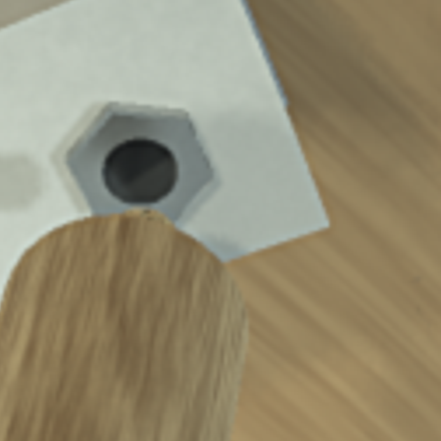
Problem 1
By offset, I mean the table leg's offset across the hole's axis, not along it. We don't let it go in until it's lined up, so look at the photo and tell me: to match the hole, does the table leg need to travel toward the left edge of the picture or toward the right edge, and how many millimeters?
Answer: Toward the right edge, 1 mm
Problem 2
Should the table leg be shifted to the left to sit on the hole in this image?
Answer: No
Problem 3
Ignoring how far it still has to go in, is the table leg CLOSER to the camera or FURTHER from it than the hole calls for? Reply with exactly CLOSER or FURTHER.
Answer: FURTHER
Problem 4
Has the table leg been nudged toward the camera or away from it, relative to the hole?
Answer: Away from it
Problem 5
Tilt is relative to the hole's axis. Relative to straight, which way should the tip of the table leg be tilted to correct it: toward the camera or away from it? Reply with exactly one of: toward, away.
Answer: toward
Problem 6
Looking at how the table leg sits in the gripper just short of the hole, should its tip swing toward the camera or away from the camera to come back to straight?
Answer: Its tip should swing 5° toward the camera.
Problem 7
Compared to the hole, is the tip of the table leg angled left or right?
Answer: Right.
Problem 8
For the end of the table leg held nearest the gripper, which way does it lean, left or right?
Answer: left
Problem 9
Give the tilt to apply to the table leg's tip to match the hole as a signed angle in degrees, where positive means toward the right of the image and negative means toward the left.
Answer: -10°
